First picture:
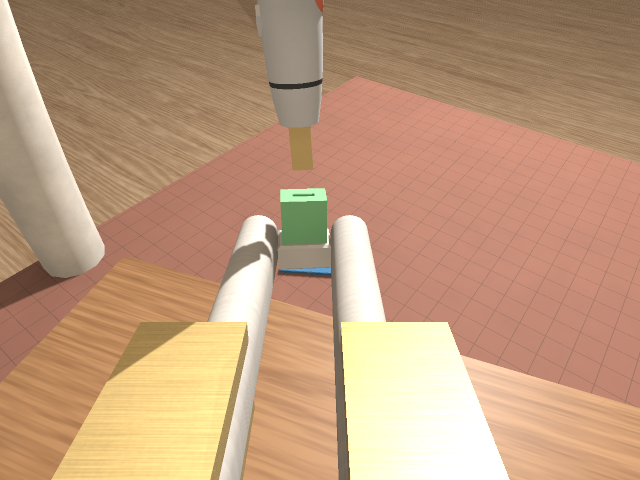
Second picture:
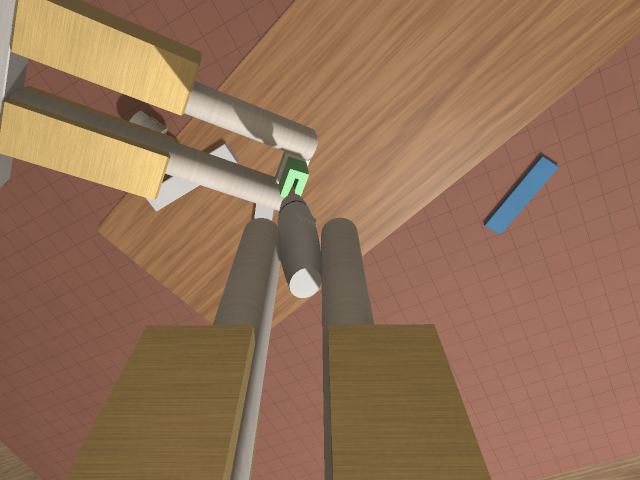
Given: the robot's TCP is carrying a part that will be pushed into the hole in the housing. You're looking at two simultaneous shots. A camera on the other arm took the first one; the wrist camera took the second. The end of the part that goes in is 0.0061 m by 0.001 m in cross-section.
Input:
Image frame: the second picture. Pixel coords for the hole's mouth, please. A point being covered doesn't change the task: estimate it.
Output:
[294, 185]
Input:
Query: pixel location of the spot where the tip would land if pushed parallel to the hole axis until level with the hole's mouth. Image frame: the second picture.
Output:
[288, 183]
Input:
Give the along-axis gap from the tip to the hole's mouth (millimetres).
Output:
9
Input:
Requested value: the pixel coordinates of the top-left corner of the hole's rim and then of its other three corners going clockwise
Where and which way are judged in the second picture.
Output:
[295, 178], [298, 179], [293, 192], [290, 191]
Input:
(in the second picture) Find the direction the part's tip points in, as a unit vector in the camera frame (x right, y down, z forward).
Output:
[-0.13, -0.46, 0.88]
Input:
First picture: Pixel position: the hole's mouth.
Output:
[303, 194]
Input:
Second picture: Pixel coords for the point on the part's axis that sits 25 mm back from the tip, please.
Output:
[294, 217]
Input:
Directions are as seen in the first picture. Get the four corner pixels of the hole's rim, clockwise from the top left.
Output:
[292, 194], [313, 193], [314, 195], [292, 196]
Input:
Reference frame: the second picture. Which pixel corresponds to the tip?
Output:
[290, 192]
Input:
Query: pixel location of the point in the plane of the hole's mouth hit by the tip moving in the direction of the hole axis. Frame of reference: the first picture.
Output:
[303, 198]
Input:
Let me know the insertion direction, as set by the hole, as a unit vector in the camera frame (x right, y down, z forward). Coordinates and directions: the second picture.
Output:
[-0.11, -0.51, 0.85]
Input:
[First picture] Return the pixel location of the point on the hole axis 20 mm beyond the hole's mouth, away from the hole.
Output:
[302, 131]
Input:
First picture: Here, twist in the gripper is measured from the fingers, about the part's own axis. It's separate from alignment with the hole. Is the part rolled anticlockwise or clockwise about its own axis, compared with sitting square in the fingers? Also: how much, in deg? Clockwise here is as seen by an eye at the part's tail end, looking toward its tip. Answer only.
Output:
26 deg clockwise
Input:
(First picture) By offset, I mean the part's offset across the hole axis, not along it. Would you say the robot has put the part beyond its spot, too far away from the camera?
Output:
No
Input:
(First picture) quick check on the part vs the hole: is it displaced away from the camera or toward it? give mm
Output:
toward the camera, 3 mm
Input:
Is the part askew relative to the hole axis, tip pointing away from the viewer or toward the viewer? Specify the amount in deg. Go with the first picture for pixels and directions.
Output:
1 deg away
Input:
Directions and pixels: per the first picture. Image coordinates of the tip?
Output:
[302, 169]
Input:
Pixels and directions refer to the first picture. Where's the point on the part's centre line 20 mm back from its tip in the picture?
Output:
[297, 101]
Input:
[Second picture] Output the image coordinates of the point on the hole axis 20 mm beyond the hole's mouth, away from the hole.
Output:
[297, 205]
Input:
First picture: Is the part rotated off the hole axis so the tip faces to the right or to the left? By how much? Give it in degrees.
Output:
3 deg right
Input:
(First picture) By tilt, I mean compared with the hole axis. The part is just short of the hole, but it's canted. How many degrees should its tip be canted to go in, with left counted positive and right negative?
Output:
+3°
